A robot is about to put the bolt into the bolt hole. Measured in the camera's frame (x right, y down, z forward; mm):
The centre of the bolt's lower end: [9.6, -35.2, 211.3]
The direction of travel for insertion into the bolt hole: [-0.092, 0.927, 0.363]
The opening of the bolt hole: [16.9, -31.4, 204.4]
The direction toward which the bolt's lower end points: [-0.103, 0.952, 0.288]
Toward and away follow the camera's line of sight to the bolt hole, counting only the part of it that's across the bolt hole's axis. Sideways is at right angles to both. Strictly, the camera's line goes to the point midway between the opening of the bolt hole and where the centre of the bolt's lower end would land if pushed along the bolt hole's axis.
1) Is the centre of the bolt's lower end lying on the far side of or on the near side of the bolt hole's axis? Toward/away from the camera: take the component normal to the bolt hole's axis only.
Far side
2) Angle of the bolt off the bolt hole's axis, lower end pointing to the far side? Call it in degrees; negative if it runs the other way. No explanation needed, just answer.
-4.5
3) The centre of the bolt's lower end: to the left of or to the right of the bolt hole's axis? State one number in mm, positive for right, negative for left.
-8.0
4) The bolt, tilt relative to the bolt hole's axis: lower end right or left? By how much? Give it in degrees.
Left, 0.3°
